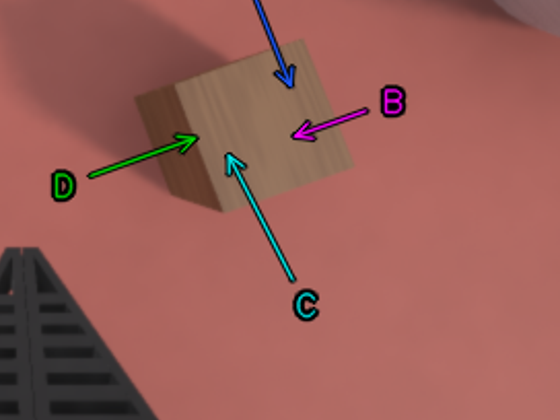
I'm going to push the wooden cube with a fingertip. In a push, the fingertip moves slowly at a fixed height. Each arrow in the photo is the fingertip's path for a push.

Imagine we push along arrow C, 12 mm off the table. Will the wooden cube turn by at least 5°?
No.
